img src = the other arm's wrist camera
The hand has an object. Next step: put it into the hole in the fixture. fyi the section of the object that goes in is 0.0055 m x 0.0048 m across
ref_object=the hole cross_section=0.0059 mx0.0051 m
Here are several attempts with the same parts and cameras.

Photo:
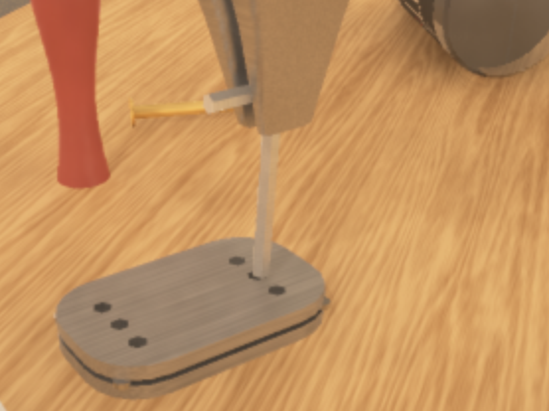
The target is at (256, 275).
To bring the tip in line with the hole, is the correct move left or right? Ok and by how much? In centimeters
Left, 0.13 cm
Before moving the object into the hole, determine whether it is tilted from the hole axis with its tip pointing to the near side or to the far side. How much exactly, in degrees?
Far side, 3.1°
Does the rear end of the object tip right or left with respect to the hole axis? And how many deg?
Right, 2.8°

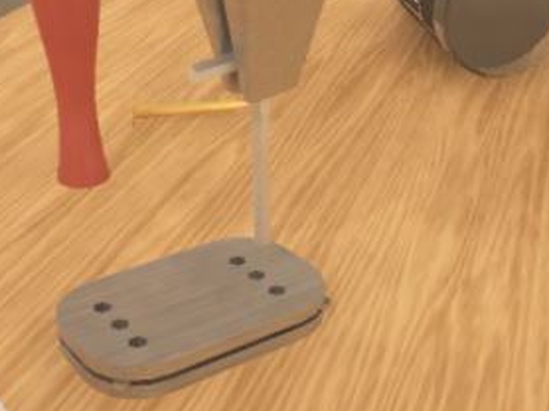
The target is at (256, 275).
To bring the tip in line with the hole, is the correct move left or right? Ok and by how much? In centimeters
Left, 0.17 cm
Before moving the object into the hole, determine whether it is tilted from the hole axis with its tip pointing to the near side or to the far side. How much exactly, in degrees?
Far side, 5.7°
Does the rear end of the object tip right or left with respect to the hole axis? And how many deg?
Left, 1.5°

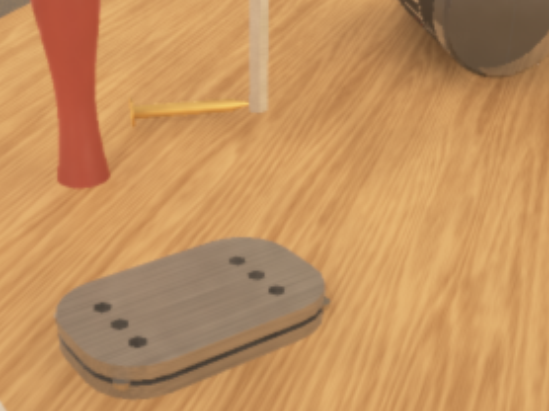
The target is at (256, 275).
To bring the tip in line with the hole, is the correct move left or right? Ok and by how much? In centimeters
0.00 cm
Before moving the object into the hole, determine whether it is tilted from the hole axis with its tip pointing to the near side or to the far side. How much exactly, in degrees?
0.0°
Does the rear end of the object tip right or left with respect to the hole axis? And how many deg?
0.0°

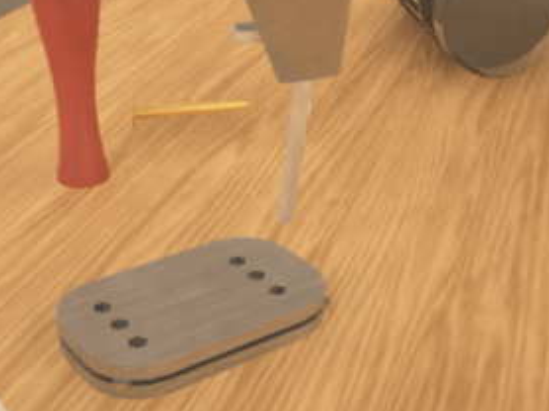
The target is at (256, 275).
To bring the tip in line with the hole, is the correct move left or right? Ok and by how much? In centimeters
Left, 0.86 cm
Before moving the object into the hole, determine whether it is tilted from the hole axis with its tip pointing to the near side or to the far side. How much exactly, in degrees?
Far side, 6.2°
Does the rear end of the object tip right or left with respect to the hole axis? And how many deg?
Right, 4.9°
